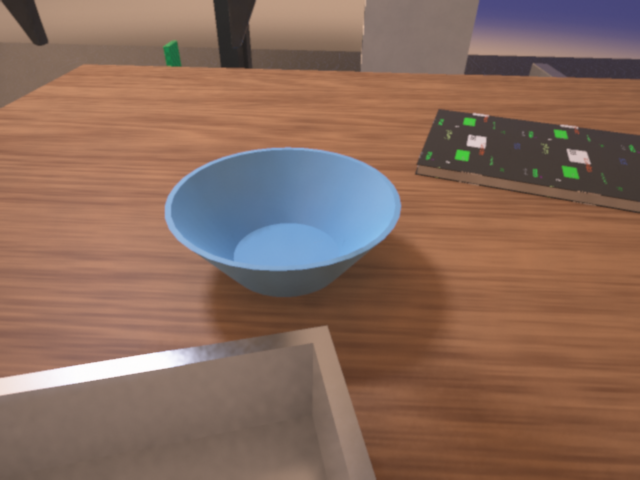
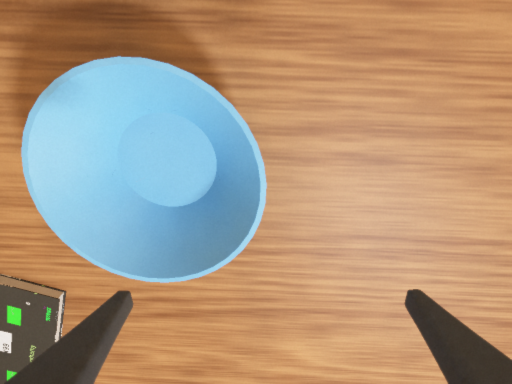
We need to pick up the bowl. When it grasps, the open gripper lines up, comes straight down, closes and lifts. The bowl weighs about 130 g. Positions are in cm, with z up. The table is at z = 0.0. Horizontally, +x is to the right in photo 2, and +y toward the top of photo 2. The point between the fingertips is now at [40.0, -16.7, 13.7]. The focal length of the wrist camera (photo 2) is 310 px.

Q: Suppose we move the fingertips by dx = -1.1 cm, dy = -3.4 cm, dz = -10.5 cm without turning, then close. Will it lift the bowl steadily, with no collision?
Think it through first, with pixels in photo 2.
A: Open fingertips: [181, 227] and [317, 225]
Their height above the table: 3.3 cm
Way in: clear.
The fingers overlap it by 1.8 cm from their tips.
Width at the pads: 1.5 cm
Once gripped, the pads press on it about 20° from head-on.
Weight: about 130 g
Center of mass: [160, 171], 6.6 cm horizontally from the middle of where it's gripped
That's more twist than the pads can resist.
Answer: No

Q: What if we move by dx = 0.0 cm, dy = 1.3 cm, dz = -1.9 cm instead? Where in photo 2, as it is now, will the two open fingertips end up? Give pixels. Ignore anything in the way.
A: [145, 236] and [391, 234]

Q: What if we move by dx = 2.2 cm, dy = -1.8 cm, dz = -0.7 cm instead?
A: [200, 321] and [445, 321]
